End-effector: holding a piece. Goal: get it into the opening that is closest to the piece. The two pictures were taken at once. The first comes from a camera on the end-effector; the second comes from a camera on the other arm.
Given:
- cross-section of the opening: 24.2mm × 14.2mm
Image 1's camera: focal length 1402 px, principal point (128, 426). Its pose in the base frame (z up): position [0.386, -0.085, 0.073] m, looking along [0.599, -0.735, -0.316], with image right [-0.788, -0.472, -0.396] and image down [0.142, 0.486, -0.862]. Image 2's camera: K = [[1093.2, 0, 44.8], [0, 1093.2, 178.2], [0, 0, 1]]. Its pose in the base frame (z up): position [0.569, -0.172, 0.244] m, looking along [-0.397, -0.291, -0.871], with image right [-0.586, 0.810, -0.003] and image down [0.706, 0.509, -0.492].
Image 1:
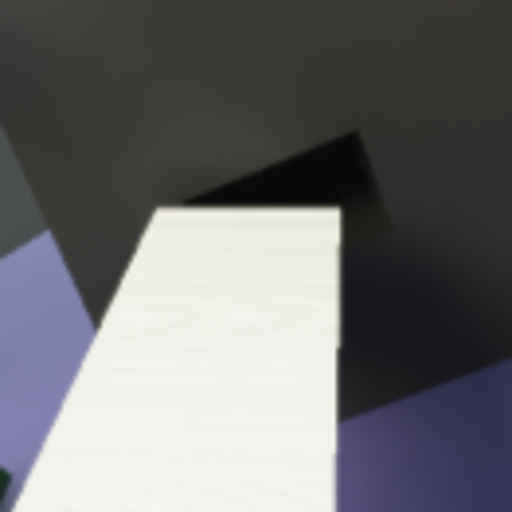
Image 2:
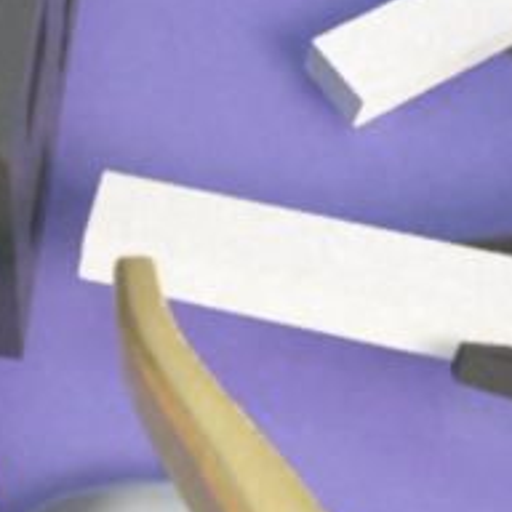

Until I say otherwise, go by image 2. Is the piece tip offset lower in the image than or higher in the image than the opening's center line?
lower
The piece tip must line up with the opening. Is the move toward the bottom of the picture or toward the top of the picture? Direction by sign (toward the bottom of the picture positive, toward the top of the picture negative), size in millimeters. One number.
-5.3
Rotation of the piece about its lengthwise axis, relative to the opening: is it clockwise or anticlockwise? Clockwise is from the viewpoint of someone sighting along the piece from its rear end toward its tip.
clockwise
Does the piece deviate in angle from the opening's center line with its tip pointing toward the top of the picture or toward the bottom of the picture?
up
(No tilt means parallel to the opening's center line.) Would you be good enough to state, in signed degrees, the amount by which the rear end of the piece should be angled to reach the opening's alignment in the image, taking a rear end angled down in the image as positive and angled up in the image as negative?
-5°
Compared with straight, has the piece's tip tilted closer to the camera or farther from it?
Farther from the camera.
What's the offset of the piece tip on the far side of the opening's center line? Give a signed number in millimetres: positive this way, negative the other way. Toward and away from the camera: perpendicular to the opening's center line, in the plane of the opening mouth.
-3.0
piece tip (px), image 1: (247, 256)
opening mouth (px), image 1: (288, 216)
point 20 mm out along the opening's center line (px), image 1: (298, 254)
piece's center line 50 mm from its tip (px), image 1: (212, 417)
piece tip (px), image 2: (92, 222)
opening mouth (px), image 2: (38, 192)
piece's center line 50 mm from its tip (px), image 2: (321, 272)
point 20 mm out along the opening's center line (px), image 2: (128, 203)
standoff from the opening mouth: 12.7 mm
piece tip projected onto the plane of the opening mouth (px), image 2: (35, 215)
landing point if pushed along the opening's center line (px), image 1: (244, 232)
